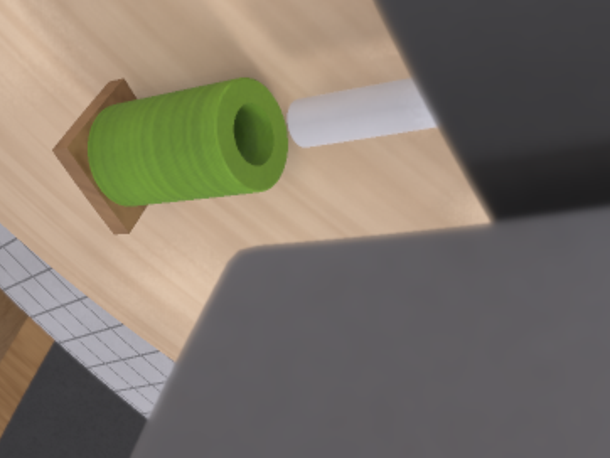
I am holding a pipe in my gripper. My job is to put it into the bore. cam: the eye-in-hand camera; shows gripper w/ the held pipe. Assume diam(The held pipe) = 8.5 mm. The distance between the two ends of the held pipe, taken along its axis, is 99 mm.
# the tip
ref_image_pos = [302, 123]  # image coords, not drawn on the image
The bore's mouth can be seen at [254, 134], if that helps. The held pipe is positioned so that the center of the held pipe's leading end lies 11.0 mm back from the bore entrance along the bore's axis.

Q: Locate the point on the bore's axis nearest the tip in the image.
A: [300, 126]

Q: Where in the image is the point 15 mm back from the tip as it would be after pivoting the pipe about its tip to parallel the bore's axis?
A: [371, 111]

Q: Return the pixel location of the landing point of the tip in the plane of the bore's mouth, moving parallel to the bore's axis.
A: [256, 130]

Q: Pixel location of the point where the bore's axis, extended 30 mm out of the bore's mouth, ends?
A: [389, 111]

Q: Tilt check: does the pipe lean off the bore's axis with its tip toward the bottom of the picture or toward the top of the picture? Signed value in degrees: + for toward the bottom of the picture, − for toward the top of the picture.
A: 0

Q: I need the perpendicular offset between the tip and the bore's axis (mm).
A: 1
